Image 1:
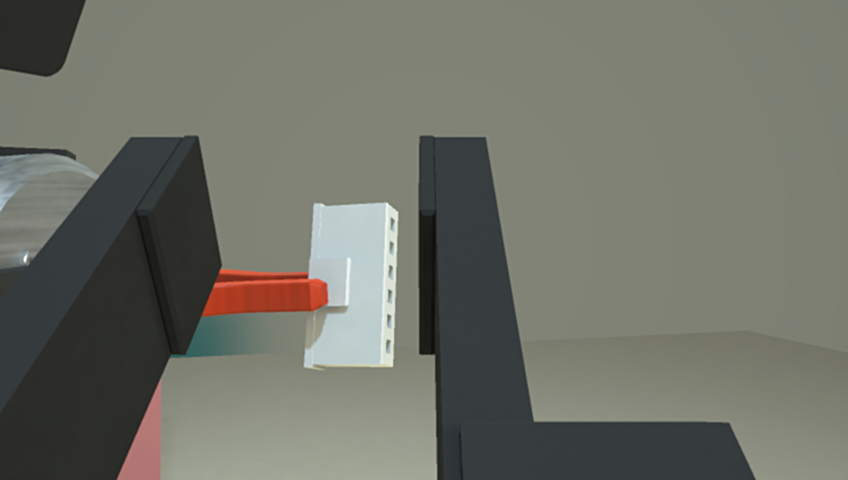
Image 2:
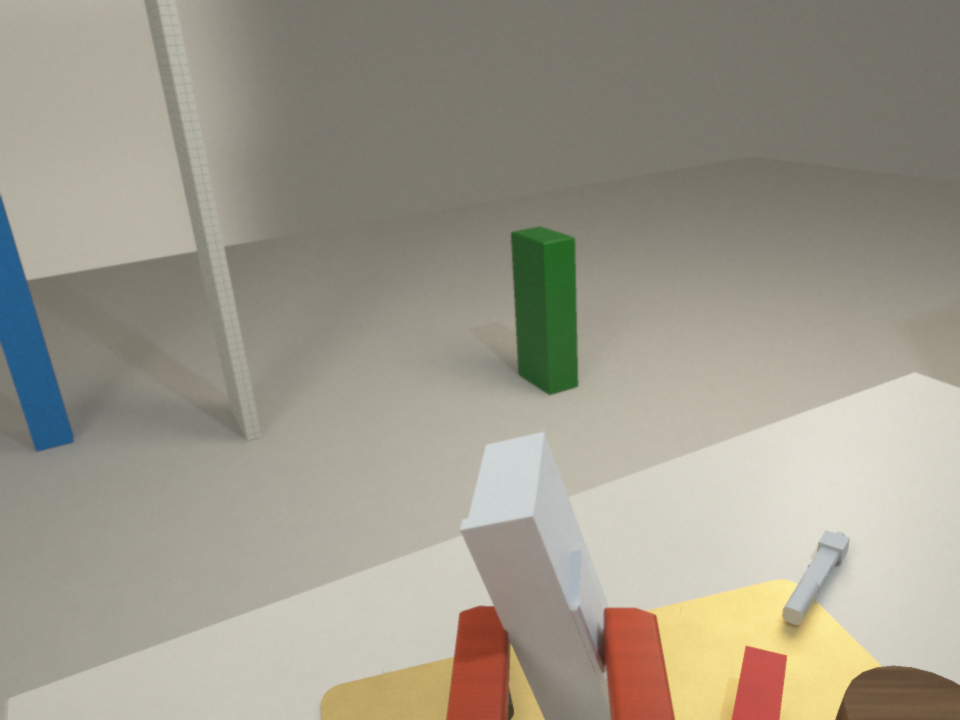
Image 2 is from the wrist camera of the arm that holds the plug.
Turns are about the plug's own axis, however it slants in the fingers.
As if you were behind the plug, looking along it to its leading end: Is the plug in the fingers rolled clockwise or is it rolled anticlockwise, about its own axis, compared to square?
anticlockwise
